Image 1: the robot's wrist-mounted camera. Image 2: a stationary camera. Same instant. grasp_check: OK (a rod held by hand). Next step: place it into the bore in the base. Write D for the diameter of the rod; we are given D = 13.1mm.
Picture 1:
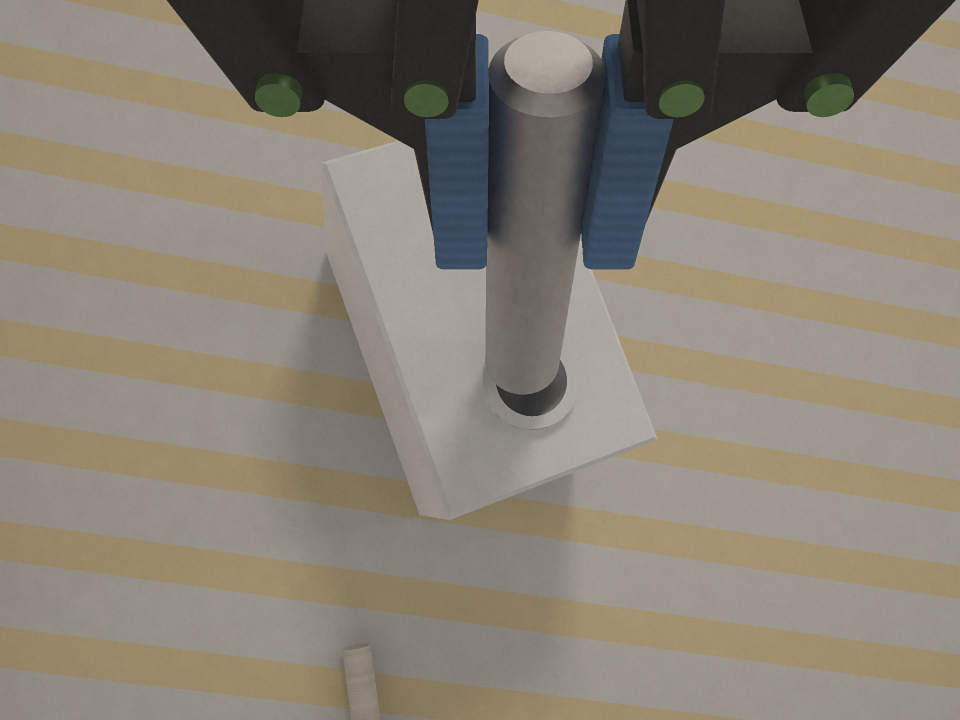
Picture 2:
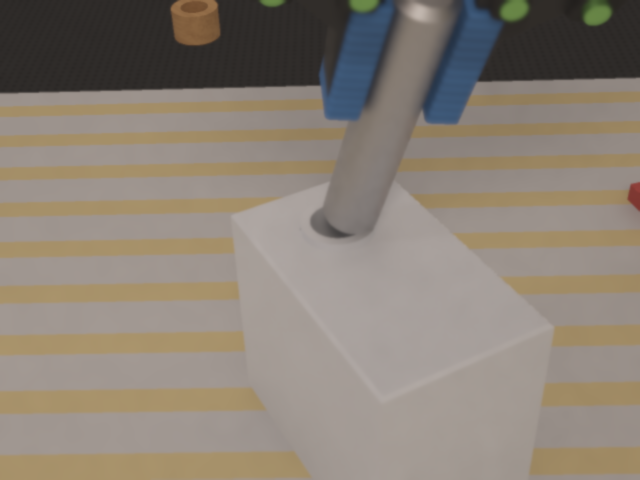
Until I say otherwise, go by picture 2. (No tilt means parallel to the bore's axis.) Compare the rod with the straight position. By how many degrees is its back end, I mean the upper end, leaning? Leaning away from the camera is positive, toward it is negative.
-18°
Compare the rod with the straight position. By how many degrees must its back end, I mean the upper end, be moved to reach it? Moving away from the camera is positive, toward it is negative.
+18°
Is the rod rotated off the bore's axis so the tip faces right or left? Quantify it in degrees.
11 degrees left
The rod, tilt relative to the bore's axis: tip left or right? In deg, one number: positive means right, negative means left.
-11
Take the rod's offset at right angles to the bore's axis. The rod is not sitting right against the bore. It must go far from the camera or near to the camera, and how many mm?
Far from the camera, by 2 mm.
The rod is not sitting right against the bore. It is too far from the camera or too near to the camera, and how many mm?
Too near to the camera, by 2 mm.
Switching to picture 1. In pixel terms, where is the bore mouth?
(531, 379)
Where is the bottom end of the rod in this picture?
(521, 366)
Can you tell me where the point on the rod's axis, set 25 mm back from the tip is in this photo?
(528, 288)
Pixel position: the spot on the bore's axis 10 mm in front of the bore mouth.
(544, 371)
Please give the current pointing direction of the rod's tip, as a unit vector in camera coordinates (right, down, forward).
[0.00, 0.48, 0.87]
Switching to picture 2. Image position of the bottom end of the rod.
(349, 214)
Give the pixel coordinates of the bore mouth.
(338, 220)
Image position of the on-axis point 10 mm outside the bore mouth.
(337, 186)
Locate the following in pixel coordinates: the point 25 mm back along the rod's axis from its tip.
(372, 147)
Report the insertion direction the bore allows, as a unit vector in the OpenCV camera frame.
[0.03, 0.78, 0.62]
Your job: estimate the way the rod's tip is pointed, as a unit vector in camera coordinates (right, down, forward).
[-0.16, 0.53, 0.83]
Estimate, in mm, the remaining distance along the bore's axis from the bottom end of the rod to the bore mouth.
3 mm
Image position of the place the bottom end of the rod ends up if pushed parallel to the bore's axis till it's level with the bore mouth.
(349, 224)
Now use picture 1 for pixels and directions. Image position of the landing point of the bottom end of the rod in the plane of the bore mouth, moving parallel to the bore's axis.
(518, 368)
